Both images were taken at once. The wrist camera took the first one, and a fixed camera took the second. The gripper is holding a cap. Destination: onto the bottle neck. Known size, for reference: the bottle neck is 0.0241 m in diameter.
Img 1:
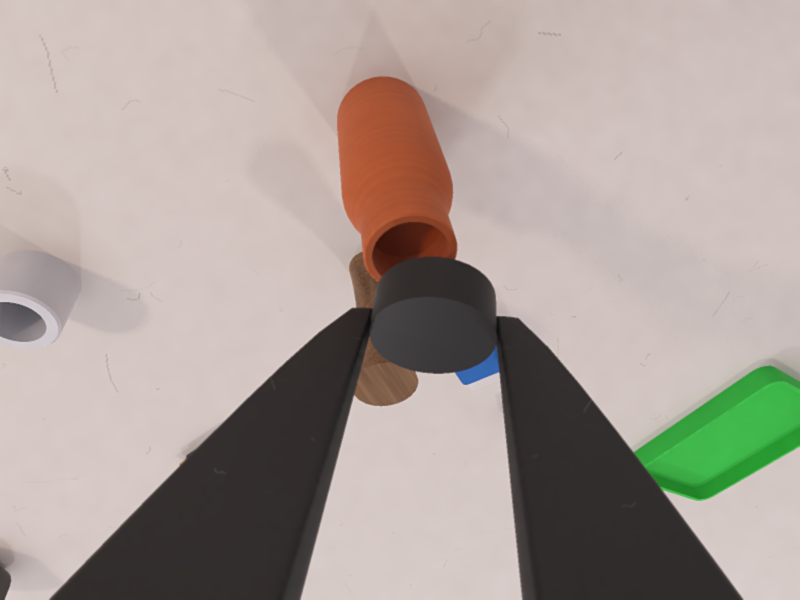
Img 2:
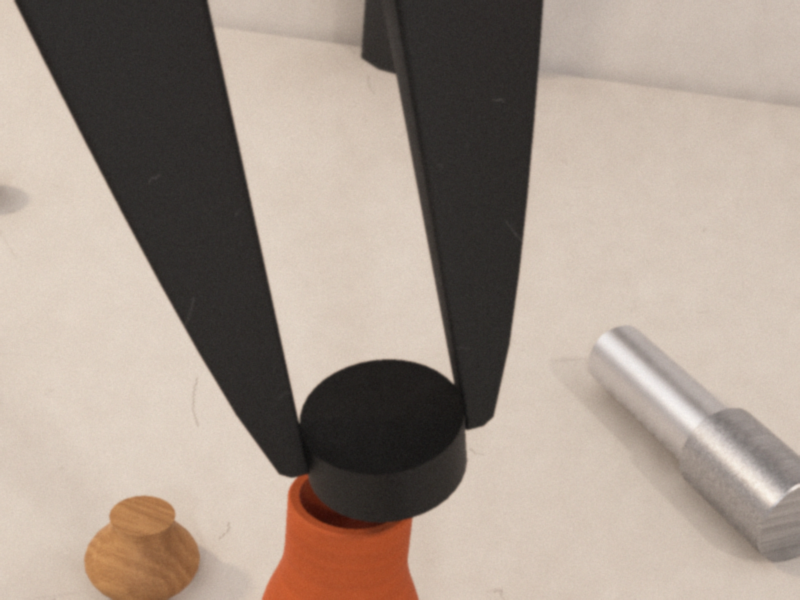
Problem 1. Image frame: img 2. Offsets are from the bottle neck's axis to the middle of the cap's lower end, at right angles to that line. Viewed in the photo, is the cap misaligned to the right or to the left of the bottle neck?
Right
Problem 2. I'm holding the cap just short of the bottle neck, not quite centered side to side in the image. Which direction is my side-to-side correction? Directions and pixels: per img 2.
Leftward.
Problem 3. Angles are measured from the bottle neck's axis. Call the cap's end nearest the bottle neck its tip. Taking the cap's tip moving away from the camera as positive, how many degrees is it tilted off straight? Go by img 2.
11°
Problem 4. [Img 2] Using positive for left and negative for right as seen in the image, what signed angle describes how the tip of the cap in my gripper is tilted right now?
-9°
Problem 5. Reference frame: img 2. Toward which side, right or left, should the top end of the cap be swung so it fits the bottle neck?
right
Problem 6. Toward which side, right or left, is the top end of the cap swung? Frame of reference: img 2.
left
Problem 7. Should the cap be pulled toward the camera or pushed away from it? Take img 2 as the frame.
pushed
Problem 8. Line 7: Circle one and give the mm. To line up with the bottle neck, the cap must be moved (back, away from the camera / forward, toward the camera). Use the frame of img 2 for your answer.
Back, away from the camera, 3.7 mm
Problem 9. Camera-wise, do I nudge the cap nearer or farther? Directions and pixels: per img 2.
farther
